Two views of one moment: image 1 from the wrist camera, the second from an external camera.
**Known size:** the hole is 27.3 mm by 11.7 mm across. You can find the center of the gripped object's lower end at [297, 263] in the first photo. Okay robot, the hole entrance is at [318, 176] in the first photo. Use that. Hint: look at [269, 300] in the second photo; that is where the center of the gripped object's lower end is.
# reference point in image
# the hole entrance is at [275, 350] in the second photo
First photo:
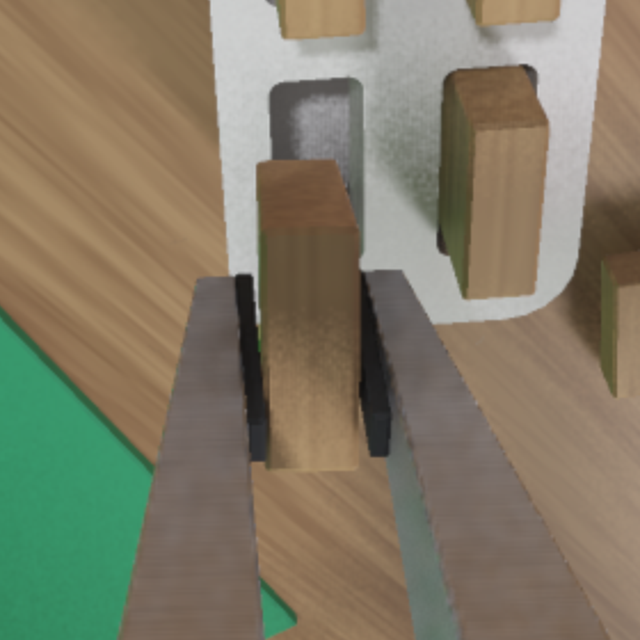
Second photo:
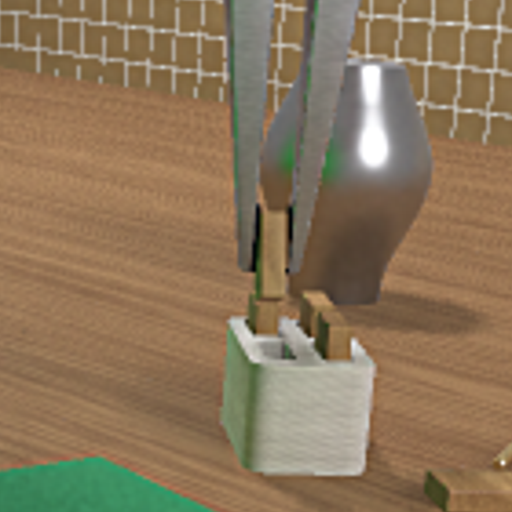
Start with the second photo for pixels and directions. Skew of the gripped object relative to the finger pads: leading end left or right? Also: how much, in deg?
right, 2 deg
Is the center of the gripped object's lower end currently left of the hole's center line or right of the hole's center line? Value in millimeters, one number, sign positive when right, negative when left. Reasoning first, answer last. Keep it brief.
Leading end at [269, 300], hole at [275, 350]
Gap along the axis ≈ 18.8 mm
Pushed straight in, it lands at [265, 350]
Its miss has a component of 10.6 px left
Scale that way ≈ 2.68 px/mm
Offset = 10.6 / 2.68 = 4.0 mm
Answer: -4.0
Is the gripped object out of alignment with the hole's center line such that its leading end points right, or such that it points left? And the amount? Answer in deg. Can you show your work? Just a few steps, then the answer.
Leading end at [269, 300]
30 mm back along its center line: [270, 219]
If it were straight, that would be at [275, 220]
The difference has a component of 5.9 px left
At about 2.73 px/mm, that's 5.9 / 2.73 = 2.2 mm
Its rear end leans asin(2.2 / 30) = 4° that way, so its leading end points right
Answer: right, 4 deg
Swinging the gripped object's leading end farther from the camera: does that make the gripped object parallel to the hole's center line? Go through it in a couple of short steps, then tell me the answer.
If it were straight, the gripped object would be seen about 78° from end-on
It's seen about 95° from end-on
Its rear end leans 95 - 78 = 17° farther from the camera, so its leading end points closer to the camera
Answer: yes
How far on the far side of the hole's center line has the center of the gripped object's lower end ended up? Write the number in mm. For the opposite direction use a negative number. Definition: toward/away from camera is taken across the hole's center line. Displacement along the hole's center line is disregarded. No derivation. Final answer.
-1.1
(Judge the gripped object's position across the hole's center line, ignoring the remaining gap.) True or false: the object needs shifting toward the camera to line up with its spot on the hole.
False
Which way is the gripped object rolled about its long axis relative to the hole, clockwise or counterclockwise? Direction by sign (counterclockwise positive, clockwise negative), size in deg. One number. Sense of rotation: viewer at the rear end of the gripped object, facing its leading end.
-2
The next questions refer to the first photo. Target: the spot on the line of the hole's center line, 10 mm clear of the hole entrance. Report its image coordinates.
[325, 217]
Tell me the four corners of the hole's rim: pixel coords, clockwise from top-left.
[267, 82], [363, 75], [364, 262], [276, 268]
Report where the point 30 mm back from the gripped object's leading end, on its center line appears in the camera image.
[310, 350]
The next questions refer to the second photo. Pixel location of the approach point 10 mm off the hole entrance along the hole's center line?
[278, 324]
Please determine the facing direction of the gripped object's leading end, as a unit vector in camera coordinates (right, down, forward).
[-0.01, 1.00, 0.04]
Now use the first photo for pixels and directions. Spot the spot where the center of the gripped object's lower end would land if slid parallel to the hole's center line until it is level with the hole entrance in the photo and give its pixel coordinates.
[286, 182]
